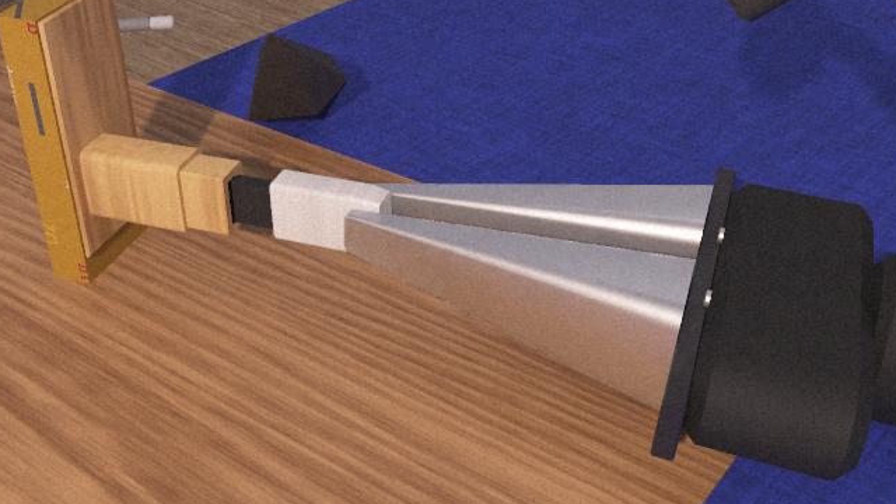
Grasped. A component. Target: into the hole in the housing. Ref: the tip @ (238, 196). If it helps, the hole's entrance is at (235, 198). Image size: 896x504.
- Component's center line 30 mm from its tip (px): (318, 210)
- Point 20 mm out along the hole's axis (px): (288, 207)
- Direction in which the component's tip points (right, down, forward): [-0.92, -0.18, 0.35]
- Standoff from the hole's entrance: 1.3 mm
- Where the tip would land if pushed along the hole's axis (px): (235, 195)
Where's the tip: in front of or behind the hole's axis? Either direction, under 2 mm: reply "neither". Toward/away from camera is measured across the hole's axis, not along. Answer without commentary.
neither
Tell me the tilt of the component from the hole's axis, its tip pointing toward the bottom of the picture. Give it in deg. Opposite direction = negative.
0
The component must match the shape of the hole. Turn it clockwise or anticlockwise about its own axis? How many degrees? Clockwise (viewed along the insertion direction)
0 degrees
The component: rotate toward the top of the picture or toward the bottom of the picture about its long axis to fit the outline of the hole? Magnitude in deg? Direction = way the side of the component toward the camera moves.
0 degrees
